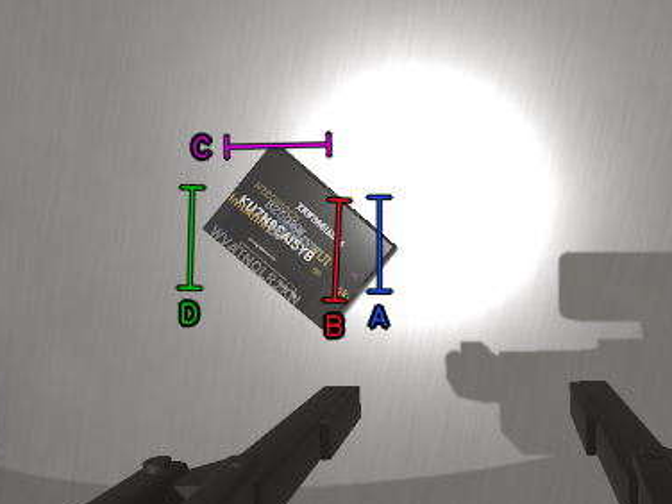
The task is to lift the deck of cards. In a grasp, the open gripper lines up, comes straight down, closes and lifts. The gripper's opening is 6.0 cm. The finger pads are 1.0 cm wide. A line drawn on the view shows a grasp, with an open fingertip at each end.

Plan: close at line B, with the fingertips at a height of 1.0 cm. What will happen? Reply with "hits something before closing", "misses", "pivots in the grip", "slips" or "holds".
hits something before closing
